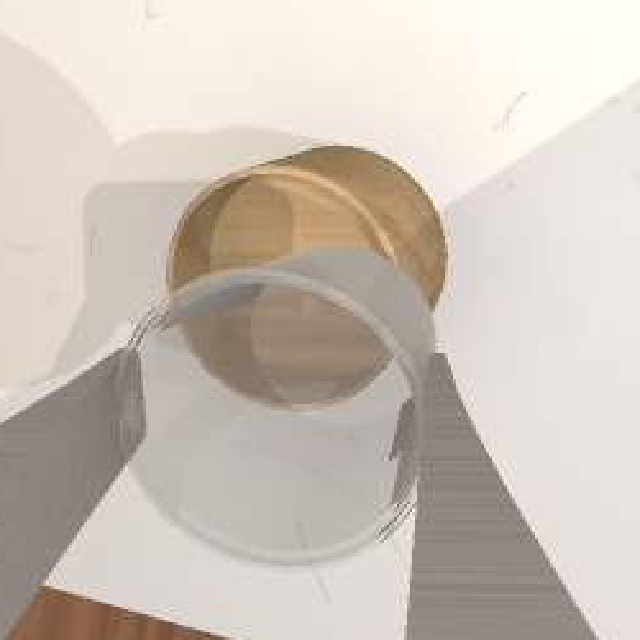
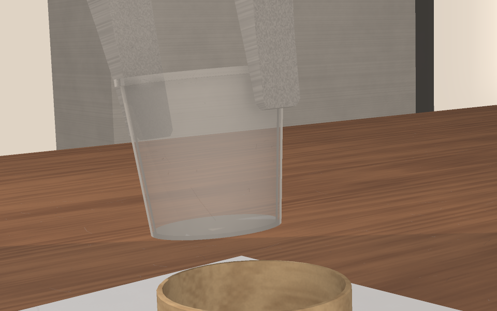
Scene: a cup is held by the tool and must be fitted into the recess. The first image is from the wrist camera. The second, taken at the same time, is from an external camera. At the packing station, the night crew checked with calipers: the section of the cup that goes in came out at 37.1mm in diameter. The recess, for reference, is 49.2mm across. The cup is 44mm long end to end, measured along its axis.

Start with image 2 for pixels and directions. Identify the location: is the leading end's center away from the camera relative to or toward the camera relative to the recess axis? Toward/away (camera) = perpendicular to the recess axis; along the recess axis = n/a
Away
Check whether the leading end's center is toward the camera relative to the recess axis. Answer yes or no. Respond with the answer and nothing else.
No
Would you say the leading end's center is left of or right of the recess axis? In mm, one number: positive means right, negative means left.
-9.8
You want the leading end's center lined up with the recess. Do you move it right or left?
Right
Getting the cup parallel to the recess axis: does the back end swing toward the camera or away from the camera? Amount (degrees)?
Toward, 3.6 degrees
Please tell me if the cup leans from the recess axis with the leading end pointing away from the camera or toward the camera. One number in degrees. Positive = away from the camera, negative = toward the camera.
-3.6
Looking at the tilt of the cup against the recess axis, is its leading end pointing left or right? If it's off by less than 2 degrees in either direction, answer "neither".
Right
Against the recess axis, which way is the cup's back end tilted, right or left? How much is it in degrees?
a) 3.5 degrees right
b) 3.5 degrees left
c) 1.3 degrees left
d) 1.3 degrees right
b
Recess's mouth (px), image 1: (282, 293)
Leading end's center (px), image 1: (341, 339)
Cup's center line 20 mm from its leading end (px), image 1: (313, 374)
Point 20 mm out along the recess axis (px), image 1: (241, 319)
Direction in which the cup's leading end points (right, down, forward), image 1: [0.12, -0.33, 0.94]
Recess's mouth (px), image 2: (253, 284)
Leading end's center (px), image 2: (216, 227)
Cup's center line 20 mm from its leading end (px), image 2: (209, 157)
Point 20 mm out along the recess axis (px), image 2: (251, 210)
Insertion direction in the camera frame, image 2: [0.03, 0.99, 0.13]
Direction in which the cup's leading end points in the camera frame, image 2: [0.09, 0.99, 0.07]
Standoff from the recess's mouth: 12.6 mm
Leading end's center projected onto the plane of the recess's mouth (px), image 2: (217, 271)
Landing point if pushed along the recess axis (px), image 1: (361, 321)
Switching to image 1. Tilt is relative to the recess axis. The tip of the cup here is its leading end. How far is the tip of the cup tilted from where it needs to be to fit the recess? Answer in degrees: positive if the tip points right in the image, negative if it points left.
-5.0°
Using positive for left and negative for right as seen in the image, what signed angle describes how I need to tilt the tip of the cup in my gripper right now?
-5.0°
